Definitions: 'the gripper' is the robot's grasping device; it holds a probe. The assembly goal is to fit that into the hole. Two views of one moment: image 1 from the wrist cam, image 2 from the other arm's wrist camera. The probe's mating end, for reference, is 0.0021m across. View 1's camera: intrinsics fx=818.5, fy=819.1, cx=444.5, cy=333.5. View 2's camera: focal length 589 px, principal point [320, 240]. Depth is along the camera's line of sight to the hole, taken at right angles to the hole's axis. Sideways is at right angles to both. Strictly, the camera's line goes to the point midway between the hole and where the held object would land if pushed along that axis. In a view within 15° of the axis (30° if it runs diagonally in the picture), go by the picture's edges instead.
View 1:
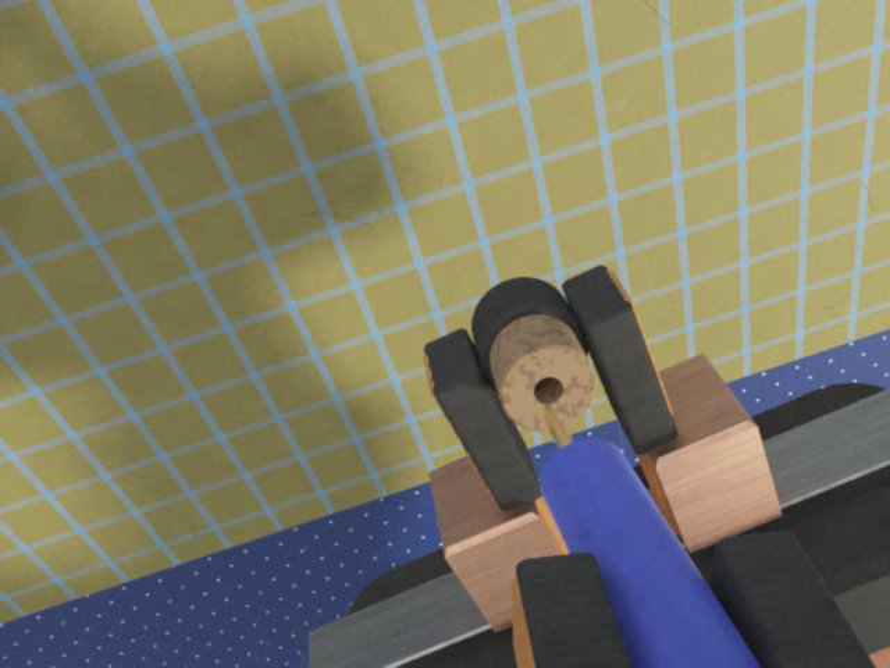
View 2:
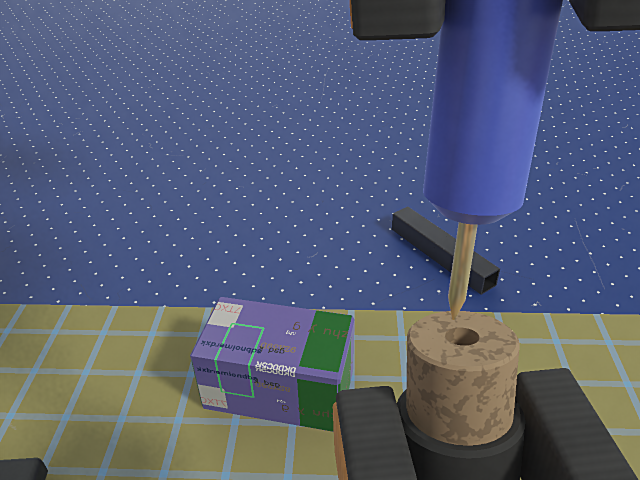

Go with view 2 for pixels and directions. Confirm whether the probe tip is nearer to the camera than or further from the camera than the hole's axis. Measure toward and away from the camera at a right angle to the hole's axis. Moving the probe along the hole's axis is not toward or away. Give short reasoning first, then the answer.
View 2: leading end at [453, 319], hole at [462, 336]
View 1: leading end at [544, 405], hole at [548, 390]
Let g be the gap along the axis, d the offset away from view 2's camera, and s the offset to the right in view 2
s ≈ -1.1 mm
In view 2 it looks 2.0 mm out along the axis: 0.85 g + 0.52 d = 2.0
In view 1 it looks 1.7 mm out along the axis: 0.49 g - 0.84 d + 0.24 s = 1.7
Solving: g = 2.8 mm, d = -0.7 mm
=> nearer
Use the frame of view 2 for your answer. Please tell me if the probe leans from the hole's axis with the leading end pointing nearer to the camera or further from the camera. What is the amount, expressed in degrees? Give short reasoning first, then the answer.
If it were straight, the probe would be seen about 60° from end-on
It's seen about 57° from end-on
Its back end leans 60 - 57 = 3° nearer to the camera, so its leading end points further from the camera
=> 3 degrees further
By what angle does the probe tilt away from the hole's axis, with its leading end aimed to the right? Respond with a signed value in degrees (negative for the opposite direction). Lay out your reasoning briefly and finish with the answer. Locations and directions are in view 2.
Leading end at [453, 319]
30 mm back along its center line: [491, 72]
If it were straight, that would be at [462, 68]
The difference has a component of 28.6 px to the right
At about 10.11 px/mm, that's 28.6 / 10.11 = 2.8 mm
Its back end leans asin(2.8 / 30) = 5° that way, so its leading end points to the left
=> -5
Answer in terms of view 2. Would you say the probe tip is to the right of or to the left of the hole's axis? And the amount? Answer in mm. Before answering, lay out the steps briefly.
Leading end at [453, 319], hole at [462, 336]
Gap along the axis ≈ 2.7 mm
Pushed straight in, it lands at [452, 338]
Its miss has a component of 9.3 px to the left
Scale that way ≈ 8.18 px/mm
Offset = 9.3 / 8.18 = 1.1 mm
=> 1.1 mm left
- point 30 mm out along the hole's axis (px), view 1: [601, 519]
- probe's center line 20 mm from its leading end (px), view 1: [592, 493]
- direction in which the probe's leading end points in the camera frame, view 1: [-0.17, -0.44, 0.88]
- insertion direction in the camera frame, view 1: [-0.07, -0.40, 0.92]
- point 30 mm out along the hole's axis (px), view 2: [472, 94]
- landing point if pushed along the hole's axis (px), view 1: [541, 396]
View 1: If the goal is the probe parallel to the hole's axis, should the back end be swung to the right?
no
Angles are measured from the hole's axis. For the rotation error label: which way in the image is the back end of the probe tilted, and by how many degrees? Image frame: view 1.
Right, 4°
